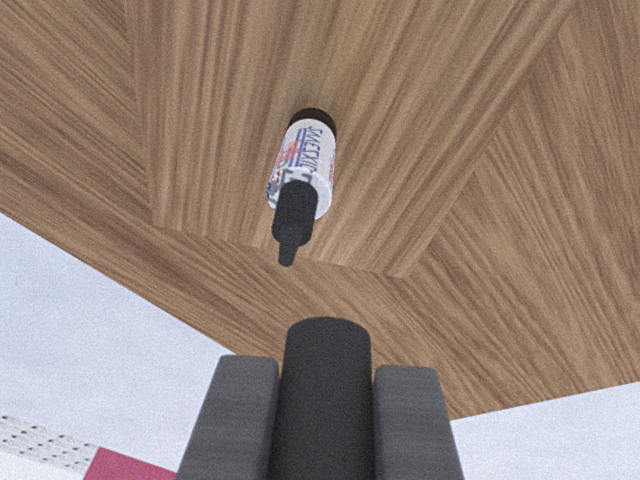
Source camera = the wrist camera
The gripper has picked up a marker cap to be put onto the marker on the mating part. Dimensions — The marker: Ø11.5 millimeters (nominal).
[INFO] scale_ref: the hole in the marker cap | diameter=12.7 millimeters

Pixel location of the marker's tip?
(285,261)
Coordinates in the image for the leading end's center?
(328,336)
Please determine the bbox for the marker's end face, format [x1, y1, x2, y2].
[278, 256, 293, 266]
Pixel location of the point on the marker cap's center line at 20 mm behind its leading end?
(322,456)
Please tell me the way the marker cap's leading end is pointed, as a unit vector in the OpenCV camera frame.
[0.07, -0.74, 0.67]
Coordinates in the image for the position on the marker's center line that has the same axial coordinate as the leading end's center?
(273,321)
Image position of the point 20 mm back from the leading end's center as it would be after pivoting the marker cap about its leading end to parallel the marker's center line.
(322,451)
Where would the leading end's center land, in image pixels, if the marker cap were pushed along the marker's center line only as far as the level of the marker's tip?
(331,276)
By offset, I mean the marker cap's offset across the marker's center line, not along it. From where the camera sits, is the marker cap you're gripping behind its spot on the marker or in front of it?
Behind
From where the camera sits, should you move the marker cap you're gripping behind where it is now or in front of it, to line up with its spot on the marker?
In front
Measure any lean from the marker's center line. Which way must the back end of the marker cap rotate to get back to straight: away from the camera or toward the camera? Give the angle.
Toward the camera, 7.1°
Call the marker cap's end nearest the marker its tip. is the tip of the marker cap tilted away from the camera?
no
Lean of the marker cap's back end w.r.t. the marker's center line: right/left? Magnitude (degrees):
Right, 0.7°
